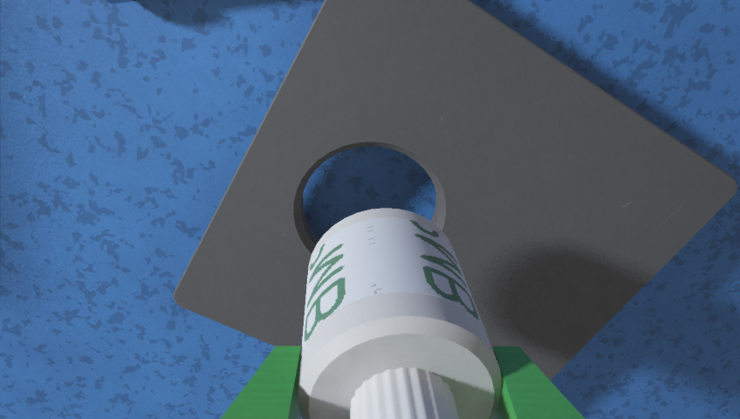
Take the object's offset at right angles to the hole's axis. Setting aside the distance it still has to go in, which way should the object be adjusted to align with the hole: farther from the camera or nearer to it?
Nearer

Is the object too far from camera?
Yes

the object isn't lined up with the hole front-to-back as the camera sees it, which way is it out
back, away from the camera

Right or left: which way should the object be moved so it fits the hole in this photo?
left

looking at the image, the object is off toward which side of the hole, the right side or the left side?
the right side

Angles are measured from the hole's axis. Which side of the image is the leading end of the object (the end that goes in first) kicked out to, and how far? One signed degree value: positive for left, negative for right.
2°

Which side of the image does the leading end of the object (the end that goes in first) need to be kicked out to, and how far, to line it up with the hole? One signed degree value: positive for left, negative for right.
-2°
